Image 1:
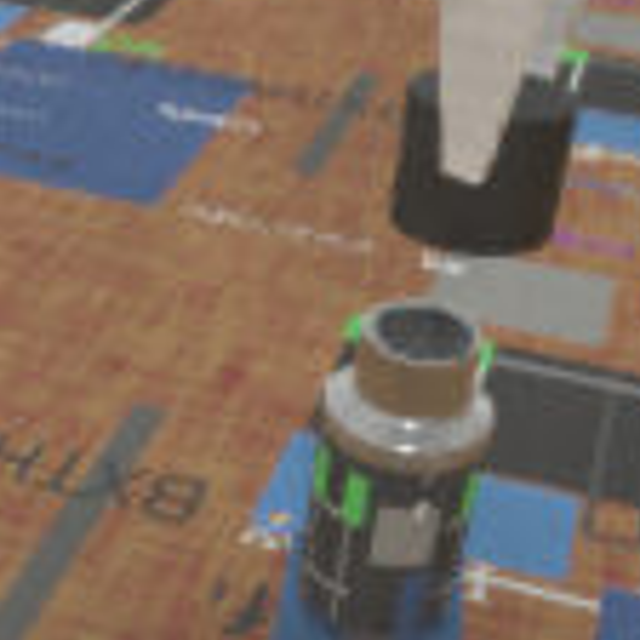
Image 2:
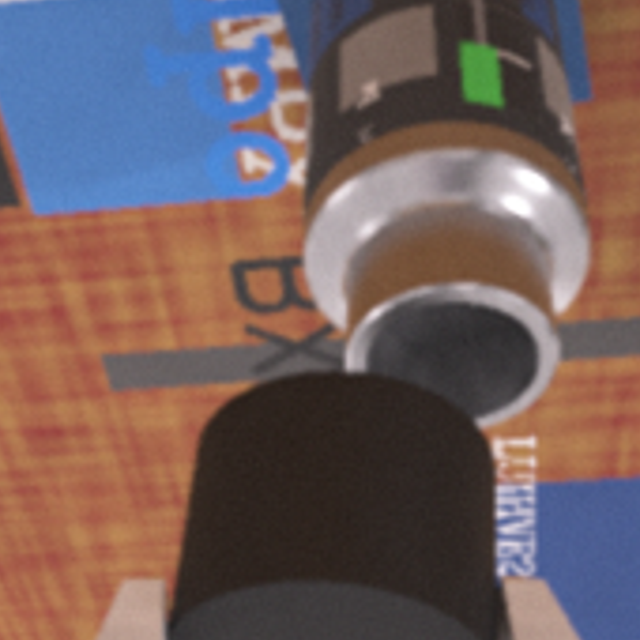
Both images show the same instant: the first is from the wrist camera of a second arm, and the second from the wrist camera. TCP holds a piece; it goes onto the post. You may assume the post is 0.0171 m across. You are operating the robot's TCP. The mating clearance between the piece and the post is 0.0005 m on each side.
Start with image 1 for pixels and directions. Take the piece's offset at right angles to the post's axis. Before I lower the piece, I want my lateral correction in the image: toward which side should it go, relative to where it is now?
The left.
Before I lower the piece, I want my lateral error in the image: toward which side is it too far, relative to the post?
The right.
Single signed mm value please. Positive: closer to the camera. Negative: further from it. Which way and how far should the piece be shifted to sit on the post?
8.1
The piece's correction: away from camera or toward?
Toward the camera.
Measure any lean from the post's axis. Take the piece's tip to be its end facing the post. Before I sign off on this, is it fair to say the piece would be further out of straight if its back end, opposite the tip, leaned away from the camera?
Yes
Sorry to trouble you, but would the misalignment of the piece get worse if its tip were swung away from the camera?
No
